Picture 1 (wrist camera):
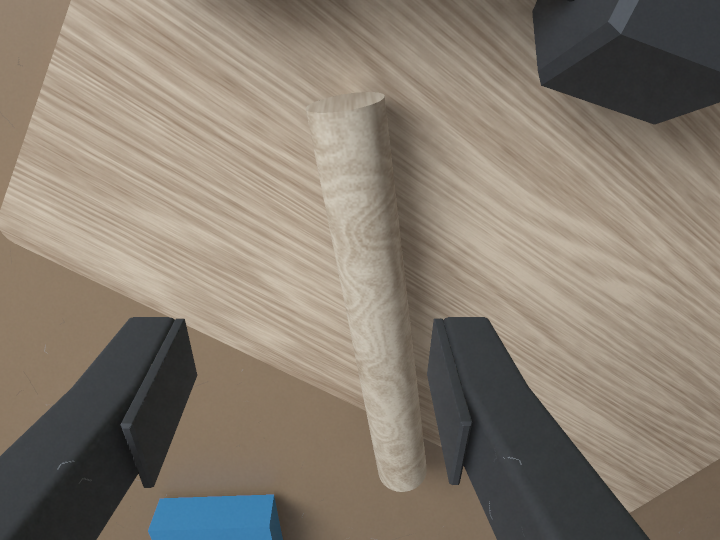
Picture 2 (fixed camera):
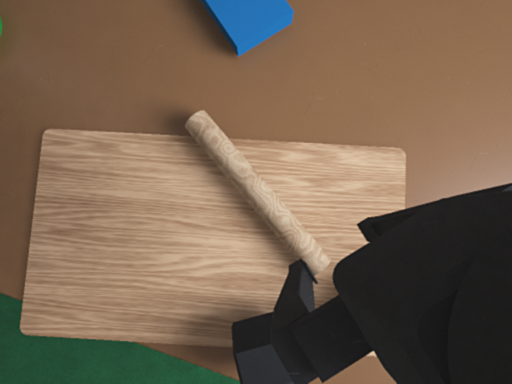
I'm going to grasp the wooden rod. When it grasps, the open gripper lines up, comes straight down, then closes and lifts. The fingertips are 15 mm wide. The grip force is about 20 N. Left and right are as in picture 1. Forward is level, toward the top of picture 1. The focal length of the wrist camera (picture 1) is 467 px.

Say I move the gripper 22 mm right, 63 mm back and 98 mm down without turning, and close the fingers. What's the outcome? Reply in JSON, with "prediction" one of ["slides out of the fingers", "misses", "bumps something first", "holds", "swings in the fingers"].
{"prediction": "holds"}

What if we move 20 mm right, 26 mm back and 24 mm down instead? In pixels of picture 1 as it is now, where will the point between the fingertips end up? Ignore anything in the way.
(394, 363)

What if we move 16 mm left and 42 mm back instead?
(256, 477)

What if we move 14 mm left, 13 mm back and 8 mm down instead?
(255, 369)

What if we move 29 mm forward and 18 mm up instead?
(291, 272)
